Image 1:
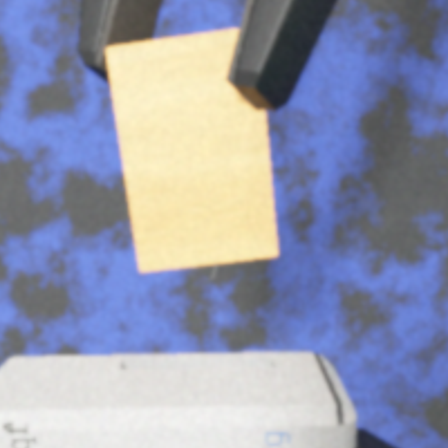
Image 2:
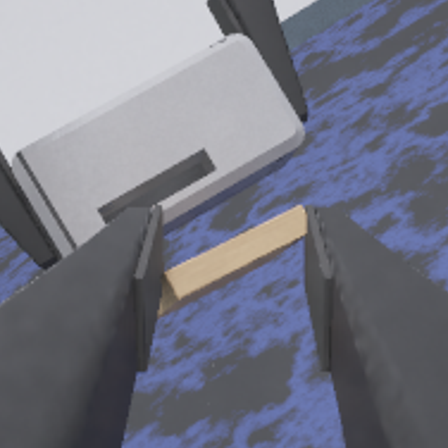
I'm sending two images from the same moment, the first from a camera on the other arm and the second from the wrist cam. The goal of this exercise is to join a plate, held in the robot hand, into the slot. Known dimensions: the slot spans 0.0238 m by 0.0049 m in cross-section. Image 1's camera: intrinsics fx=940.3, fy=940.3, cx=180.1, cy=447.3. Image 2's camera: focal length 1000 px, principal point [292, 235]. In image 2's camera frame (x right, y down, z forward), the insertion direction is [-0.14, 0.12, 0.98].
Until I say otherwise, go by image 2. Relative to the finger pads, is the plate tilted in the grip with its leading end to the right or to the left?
Left
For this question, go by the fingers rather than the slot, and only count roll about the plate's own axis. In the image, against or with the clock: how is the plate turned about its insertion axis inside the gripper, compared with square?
against the clock
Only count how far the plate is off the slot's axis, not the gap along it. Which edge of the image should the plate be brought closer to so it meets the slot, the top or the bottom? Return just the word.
top
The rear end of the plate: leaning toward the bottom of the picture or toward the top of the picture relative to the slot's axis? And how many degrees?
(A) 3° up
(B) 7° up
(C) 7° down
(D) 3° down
A
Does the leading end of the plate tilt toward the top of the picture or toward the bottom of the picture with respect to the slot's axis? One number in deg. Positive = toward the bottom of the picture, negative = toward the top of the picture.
3
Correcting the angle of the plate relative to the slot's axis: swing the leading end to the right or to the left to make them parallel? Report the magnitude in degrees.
Right, 6°
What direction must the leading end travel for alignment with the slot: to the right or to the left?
Left
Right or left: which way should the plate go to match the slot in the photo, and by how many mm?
Left, 8.2 mm
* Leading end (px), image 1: [208, 261]
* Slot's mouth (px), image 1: [196, 363]
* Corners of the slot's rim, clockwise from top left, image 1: [120, 358], [271, 356], [275, 367], [119, 369]
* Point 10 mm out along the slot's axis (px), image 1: [196, 300]
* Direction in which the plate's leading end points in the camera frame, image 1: [0.13, 0.90, 0.42]
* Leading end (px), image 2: [202, 282]
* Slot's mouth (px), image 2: [157, 189]
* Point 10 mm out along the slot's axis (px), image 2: [158, 179]
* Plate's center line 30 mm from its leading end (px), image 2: [234, 256]
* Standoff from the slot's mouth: 10.9 mm
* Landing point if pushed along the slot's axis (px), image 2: [199, 287]
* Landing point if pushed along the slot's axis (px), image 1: [208, 323]
